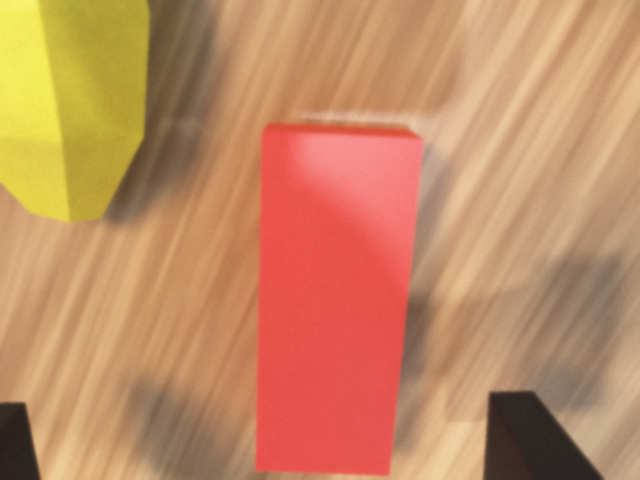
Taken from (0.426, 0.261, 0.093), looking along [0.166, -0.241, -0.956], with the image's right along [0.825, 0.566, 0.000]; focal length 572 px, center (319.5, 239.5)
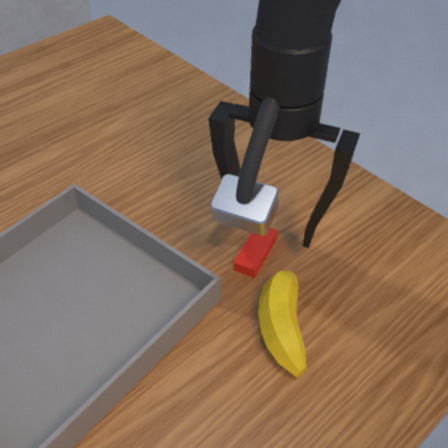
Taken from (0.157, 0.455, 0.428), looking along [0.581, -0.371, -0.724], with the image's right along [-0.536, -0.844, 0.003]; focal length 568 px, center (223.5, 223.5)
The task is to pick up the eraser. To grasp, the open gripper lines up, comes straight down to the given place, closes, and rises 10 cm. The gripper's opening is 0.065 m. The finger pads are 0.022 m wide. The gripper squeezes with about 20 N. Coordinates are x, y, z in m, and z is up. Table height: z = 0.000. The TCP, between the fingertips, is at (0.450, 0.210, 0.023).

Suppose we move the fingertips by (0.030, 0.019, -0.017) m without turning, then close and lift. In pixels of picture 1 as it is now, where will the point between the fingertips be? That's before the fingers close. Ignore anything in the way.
(472, 404)

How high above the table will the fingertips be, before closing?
0.006 m

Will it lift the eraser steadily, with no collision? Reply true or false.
false
